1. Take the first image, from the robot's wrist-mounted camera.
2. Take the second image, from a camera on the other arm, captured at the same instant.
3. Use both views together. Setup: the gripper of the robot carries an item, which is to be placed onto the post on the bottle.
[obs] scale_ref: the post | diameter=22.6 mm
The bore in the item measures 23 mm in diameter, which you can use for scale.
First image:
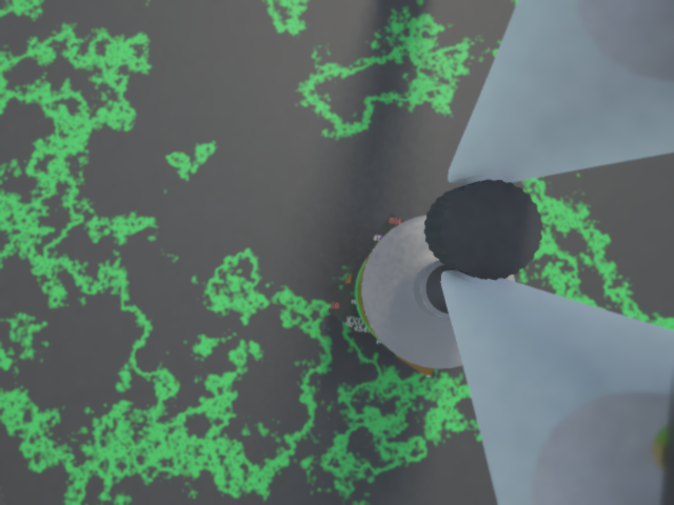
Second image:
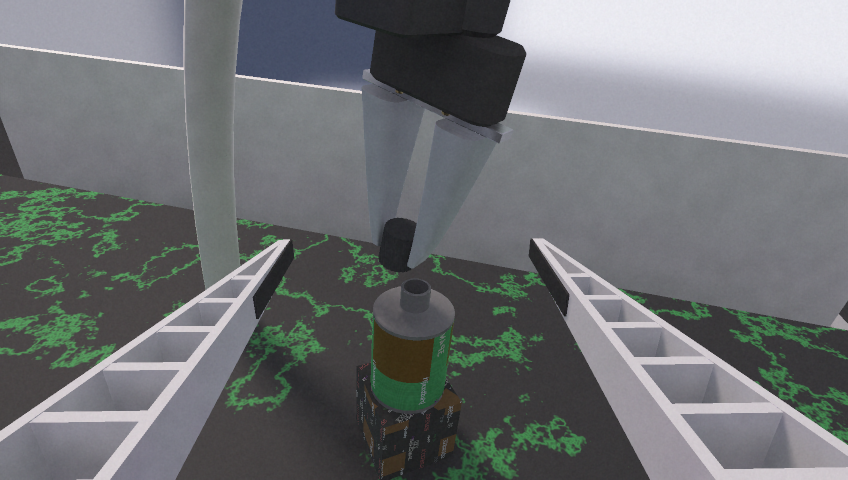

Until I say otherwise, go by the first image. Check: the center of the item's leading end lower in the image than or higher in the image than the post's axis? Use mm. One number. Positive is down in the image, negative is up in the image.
-19.9
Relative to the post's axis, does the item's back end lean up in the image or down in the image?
down
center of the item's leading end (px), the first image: (465, 228)
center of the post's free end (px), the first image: (451, 288)
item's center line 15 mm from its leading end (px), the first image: (477, 229)
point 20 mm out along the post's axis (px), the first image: (466, 286)
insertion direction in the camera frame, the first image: [0.01, 0.12, 0.99]
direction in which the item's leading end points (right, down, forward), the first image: [0.02, -0.05, 1.00]
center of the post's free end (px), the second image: (416, 286)
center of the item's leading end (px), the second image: (396, 260)
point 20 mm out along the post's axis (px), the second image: (418, 263)
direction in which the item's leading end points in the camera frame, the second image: [-0.21, 0.79, 0.58]
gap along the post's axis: 14.3 mm
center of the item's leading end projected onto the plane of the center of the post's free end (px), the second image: (395, 275)
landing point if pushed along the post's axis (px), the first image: (455, 234)
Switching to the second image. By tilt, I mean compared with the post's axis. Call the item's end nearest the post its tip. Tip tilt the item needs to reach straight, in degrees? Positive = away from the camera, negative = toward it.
-6°
